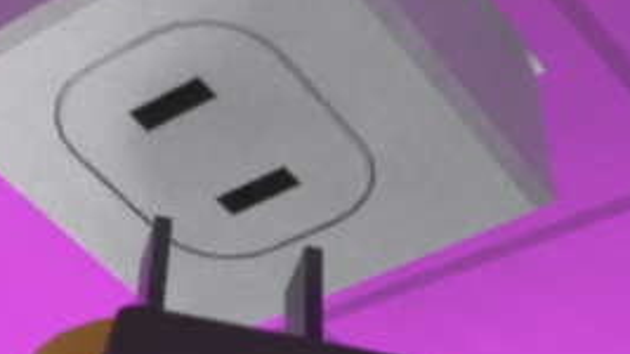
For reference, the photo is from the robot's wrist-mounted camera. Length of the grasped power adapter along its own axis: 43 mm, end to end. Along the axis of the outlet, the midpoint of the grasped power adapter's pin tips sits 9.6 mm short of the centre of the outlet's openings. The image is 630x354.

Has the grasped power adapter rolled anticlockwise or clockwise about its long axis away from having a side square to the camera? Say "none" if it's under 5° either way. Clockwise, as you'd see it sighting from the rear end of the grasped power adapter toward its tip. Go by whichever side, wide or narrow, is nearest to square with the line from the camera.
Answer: Clockwise

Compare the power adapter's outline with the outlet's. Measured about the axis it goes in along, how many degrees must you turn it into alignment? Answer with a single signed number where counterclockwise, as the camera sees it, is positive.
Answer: -40 degrees

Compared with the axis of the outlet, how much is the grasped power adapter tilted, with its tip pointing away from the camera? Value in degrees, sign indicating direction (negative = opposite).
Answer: 0

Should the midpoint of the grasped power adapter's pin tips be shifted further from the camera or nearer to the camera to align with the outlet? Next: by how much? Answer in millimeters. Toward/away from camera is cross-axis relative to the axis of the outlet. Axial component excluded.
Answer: 2.6 mm nearer
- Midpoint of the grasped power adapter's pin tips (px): (230,252)
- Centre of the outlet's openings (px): (216,149)
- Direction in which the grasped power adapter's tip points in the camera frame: [0.07, -0.69, 0.72]
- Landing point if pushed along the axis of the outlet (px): (234,171)
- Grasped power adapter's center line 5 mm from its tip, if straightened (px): (227,298)
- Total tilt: 0°
